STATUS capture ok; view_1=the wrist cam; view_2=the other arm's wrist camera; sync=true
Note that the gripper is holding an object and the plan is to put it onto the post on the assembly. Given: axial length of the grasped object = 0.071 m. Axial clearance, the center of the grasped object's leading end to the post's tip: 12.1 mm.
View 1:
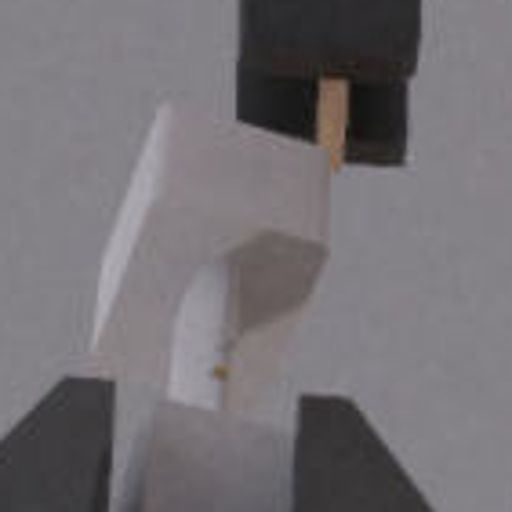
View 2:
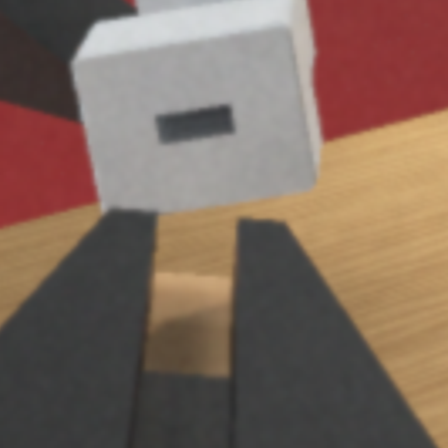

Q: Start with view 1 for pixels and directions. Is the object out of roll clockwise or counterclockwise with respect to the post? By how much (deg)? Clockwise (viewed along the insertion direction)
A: clockwise, 15°

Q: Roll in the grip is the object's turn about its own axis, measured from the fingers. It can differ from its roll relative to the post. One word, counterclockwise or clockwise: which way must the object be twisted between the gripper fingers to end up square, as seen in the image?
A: counterclockwise

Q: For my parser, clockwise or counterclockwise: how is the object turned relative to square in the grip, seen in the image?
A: clockwise

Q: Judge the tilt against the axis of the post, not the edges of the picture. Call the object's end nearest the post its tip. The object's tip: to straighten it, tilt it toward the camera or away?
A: Away, by 3°.

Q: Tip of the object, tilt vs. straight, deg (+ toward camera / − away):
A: 3°

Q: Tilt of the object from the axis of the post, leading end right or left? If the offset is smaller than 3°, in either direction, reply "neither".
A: neither

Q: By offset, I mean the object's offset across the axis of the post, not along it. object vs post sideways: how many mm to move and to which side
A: 9 mm, right

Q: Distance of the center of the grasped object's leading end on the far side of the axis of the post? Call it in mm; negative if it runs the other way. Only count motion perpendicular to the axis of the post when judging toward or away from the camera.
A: -1
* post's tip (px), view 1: (332, 142)
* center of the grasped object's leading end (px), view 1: (213, 210)
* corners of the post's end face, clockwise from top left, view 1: (323, 111), (347, 113), (340, 172), (317, 170)
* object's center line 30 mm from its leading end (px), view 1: (194, 477)
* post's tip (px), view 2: (192, 287)
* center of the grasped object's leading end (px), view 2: (195, 124)
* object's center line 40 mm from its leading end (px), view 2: (229, 19)
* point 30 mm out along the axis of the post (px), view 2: (200, 176)
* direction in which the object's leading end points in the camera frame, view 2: [-0.03, 0.37, -0.93]
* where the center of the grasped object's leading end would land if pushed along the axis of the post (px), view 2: (191, 167)
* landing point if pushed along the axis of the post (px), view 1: (220, 126)
